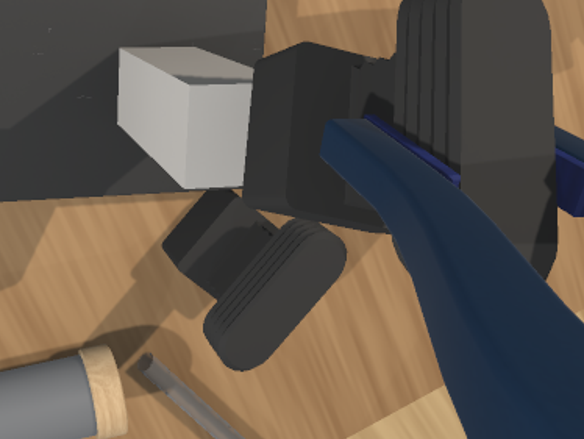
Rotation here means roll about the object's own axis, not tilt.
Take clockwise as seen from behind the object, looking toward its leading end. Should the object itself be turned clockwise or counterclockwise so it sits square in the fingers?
counterclockwise
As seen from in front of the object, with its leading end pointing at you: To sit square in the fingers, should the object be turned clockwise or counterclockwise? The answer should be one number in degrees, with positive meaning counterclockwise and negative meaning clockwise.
-12.0
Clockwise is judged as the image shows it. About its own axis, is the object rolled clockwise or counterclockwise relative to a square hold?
clockwise
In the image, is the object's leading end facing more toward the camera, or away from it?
away
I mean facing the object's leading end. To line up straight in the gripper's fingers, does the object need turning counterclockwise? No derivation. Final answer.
no
